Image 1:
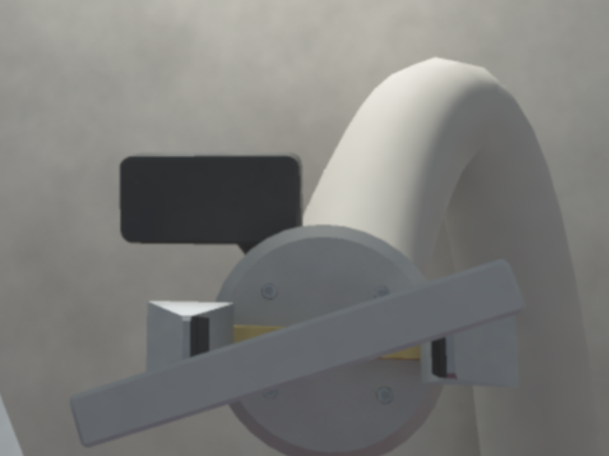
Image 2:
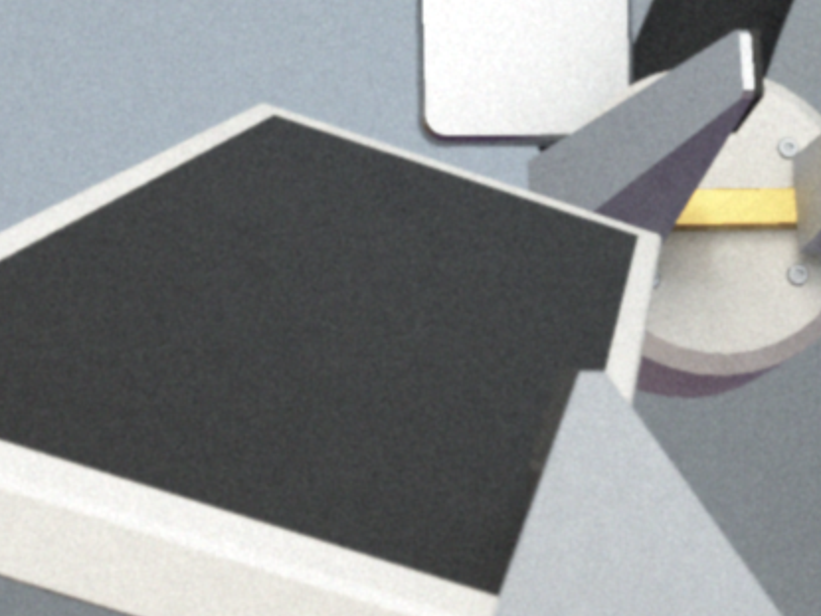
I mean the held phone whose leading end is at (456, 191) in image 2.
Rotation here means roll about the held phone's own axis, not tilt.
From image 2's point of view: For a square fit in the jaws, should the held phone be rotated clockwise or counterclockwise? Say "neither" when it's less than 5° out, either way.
Counterclockwise
